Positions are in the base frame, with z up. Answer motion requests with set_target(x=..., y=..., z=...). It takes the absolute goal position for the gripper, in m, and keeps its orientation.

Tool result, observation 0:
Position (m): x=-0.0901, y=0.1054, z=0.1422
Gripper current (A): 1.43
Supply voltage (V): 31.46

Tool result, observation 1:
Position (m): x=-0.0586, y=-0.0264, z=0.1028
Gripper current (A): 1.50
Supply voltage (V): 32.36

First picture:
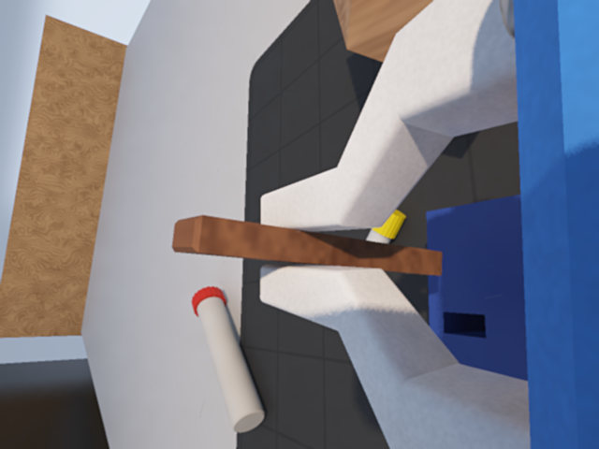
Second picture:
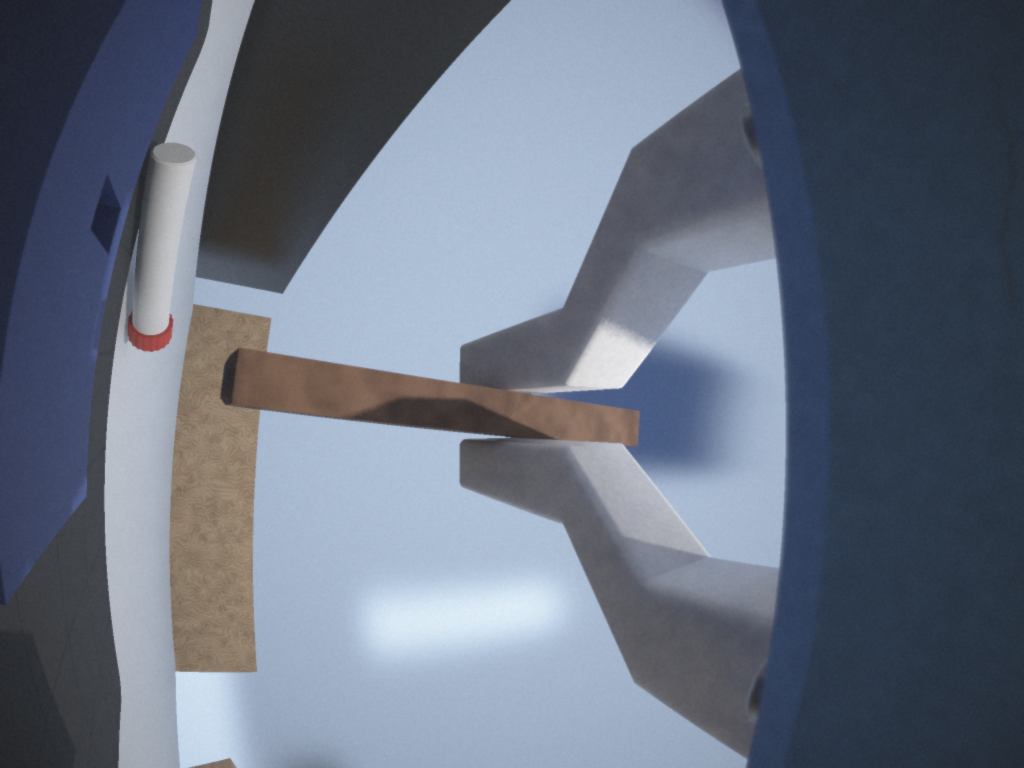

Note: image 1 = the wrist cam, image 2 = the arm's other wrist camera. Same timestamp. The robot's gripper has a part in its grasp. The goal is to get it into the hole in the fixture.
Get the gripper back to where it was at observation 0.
set_target(x=-0.0901, y=0.1054, z=0.1422)
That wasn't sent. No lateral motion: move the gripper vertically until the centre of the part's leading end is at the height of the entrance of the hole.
set_target(x=-0.0586, y=-0.0264, z=0.0820)
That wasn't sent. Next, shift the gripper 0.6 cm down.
set_target(x=-0.0586, y=-0.0264, z=0.0968)
